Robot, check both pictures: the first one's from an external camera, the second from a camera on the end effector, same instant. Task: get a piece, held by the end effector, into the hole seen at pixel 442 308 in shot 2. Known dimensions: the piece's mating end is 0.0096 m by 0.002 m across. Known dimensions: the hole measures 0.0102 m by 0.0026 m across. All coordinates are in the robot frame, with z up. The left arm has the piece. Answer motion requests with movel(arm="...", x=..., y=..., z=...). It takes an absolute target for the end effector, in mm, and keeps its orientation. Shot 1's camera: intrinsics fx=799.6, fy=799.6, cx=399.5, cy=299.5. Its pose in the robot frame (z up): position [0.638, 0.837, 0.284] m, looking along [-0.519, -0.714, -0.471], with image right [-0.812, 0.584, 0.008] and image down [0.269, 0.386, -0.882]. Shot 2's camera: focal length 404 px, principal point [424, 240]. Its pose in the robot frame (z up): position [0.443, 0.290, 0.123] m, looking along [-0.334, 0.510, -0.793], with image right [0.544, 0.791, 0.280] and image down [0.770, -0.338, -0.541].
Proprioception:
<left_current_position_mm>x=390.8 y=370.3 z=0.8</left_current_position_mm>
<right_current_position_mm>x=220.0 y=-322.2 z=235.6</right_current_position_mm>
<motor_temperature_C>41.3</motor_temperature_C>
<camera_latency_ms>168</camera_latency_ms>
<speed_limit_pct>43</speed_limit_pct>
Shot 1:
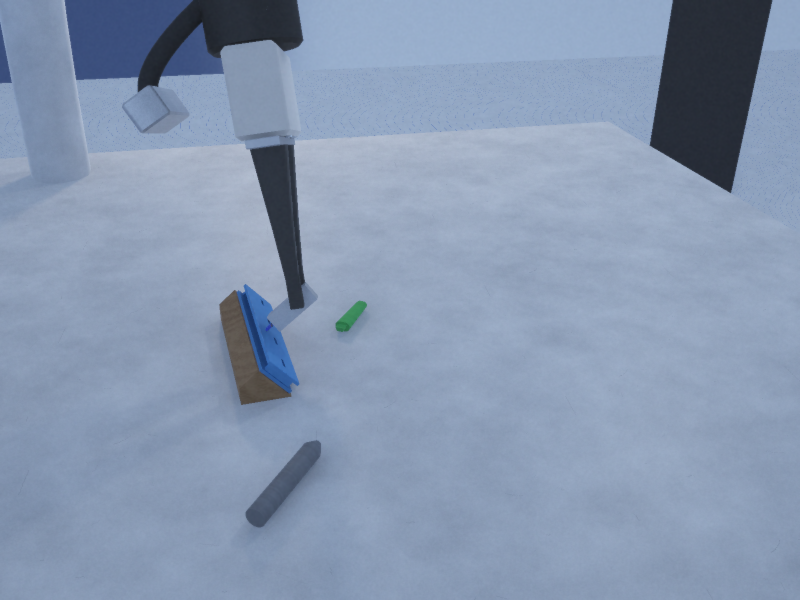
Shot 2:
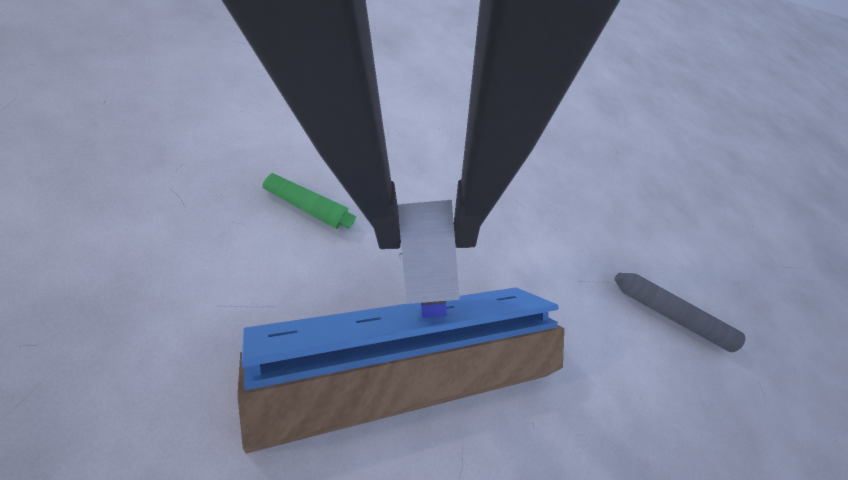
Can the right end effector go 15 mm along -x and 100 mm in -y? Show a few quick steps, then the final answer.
Now at x=220.0 y=-322.2 z=235.6
Move by x=-15.0 y=-100.0 z=0.0
x: 220.0 - 15.0 = 205.0
y: -322.2 - 100.0 = -422.2
z: 235.6 + 0.0 = 235.6
=> movel(arm="right", x=205.0, y=-422.2, z=235.6)
